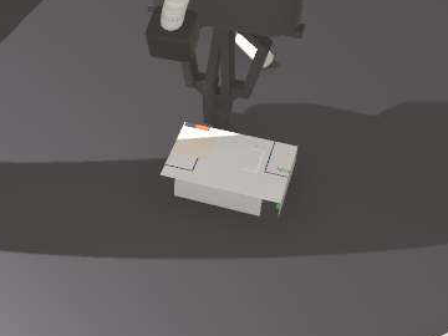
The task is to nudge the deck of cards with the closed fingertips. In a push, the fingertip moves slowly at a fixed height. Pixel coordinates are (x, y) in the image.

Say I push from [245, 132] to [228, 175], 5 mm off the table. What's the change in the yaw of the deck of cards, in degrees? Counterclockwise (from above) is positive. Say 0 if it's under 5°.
0
